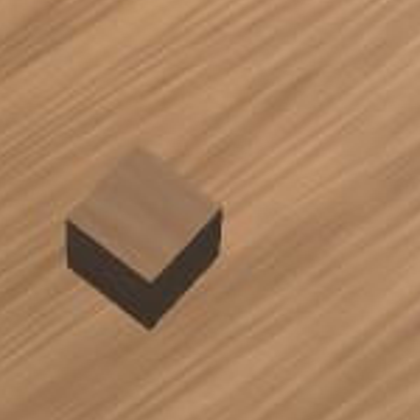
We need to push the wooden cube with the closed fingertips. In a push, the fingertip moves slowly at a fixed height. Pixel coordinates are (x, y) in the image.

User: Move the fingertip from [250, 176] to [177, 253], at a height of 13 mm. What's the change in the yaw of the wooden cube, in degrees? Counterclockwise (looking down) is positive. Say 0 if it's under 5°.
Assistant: -37
